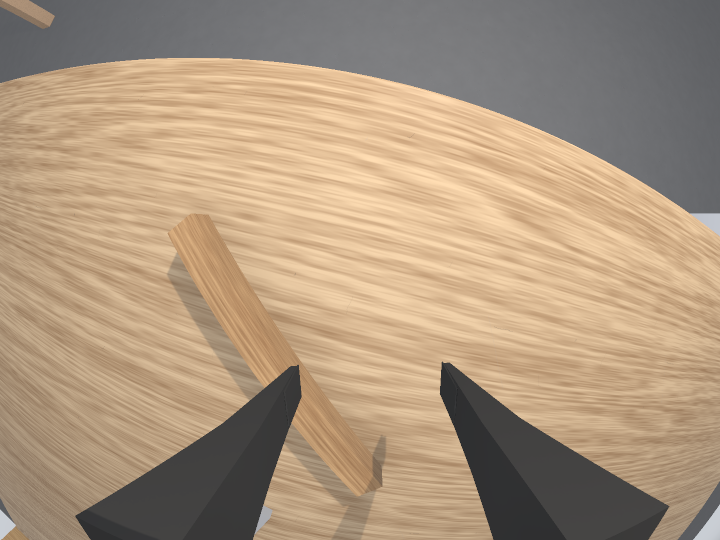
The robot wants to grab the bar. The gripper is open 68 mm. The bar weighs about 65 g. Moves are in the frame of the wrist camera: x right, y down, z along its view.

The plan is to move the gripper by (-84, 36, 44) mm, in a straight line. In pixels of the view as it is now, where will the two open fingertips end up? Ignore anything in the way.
(196, 399) and (289, 407)

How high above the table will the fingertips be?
17 mm

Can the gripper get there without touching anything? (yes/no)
no

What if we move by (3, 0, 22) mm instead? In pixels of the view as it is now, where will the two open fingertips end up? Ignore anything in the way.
(312, 368) and (436, 365)

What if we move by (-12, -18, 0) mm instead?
(275, 345) and (418, 343)

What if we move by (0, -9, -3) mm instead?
(298, 365) and (443, 362)

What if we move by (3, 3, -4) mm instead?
(304, 390) and (448, 386)

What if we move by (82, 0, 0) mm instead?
(466, 378) and (577, 363)

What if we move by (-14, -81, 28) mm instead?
(283, 221) and (405, 217)

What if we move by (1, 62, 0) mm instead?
(308, 482) and (433, 480)
